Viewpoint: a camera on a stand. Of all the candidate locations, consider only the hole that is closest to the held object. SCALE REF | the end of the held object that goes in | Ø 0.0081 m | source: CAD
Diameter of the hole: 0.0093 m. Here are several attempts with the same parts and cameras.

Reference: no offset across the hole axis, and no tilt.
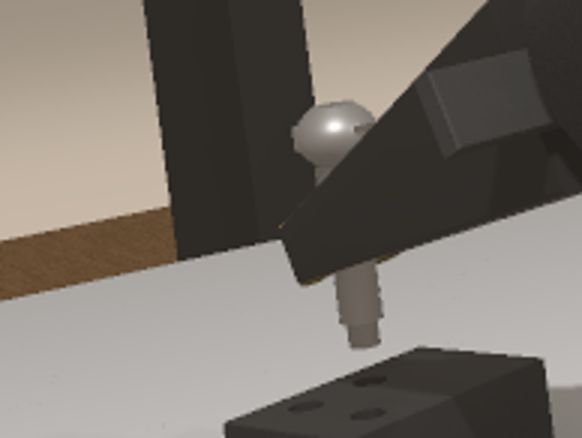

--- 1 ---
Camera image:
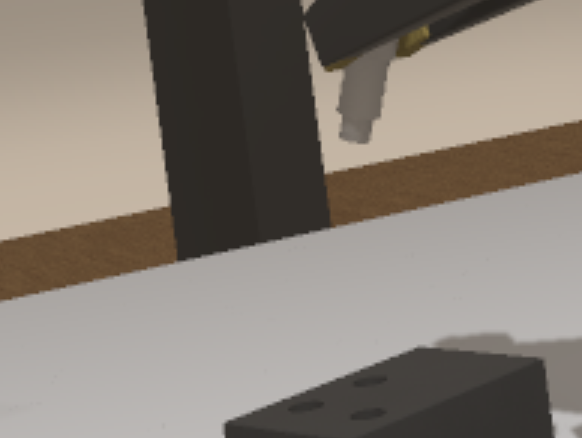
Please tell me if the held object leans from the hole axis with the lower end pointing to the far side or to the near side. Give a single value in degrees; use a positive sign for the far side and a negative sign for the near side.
+5
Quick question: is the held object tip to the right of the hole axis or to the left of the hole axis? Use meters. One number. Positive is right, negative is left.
+0.0042
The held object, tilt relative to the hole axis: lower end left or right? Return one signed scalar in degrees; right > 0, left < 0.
-17
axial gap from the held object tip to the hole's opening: 0.0623 m

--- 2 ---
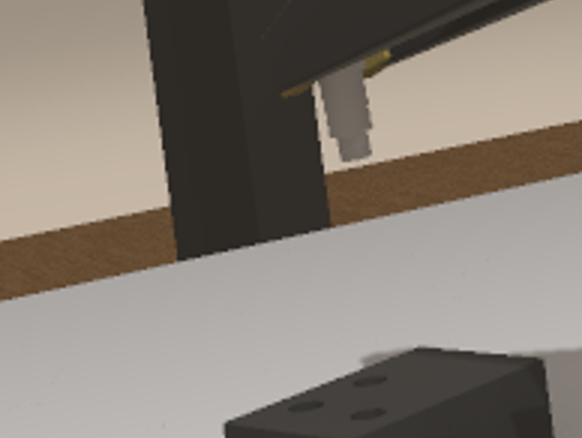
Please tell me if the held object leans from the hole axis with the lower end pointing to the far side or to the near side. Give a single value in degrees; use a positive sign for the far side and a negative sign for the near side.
+3
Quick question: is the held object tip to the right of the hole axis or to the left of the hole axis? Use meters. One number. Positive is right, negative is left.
+0.0042
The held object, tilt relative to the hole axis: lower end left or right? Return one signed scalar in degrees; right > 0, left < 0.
+4
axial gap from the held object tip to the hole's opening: 0.0583 m

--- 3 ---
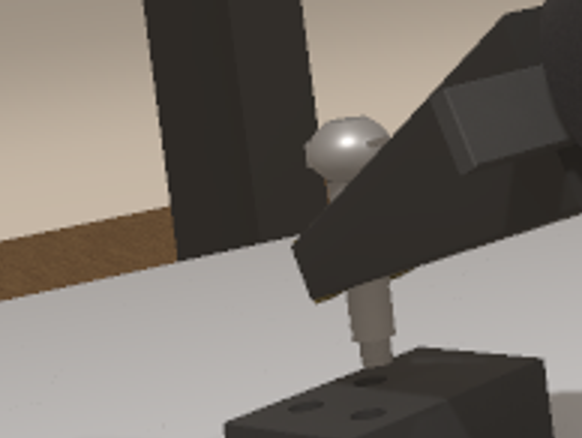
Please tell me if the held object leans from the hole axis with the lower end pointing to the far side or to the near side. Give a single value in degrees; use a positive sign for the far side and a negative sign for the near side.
-2
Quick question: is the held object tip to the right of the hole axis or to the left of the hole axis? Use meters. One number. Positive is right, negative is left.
+0.0026
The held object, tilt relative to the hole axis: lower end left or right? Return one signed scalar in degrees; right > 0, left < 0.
0
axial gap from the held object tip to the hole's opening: 0.0053 m

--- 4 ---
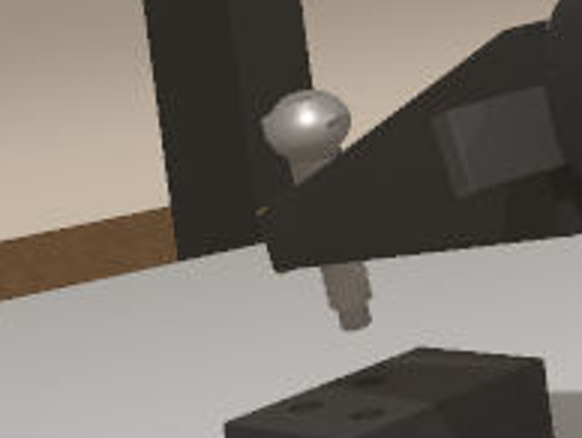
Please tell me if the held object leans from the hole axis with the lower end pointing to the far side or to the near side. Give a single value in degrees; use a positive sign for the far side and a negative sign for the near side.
+10
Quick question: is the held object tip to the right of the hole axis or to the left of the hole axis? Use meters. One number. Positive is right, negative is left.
-0.0015
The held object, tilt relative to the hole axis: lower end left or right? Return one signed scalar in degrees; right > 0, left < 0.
+6
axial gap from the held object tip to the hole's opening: 0.0147 m

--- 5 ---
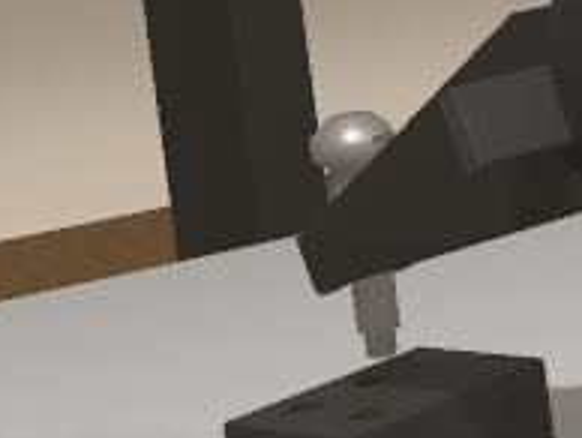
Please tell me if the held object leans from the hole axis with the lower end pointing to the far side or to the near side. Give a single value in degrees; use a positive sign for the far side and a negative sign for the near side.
0
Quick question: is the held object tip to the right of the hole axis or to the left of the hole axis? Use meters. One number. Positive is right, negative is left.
+0.0041
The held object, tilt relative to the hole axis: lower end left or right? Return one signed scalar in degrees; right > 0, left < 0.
0
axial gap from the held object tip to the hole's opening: 0.0061 m

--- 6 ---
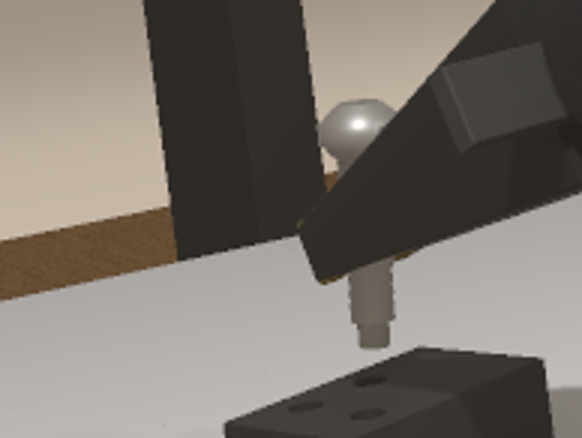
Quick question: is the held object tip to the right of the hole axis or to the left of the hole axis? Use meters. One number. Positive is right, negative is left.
+0.0024
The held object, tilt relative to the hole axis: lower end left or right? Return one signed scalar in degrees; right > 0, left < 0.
-4
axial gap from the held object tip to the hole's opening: 0.0096 m

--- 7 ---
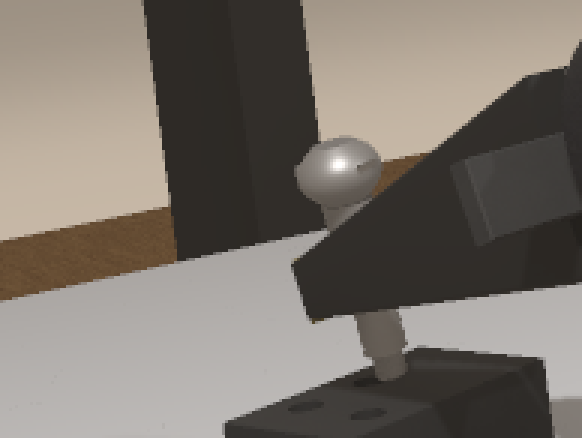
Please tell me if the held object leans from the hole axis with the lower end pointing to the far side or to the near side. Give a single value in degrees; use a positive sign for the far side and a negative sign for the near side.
+5
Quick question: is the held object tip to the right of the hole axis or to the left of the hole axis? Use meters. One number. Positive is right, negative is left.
+0.0059
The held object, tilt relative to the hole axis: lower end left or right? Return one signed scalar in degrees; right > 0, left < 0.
+7
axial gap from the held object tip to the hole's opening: 0.0007 m
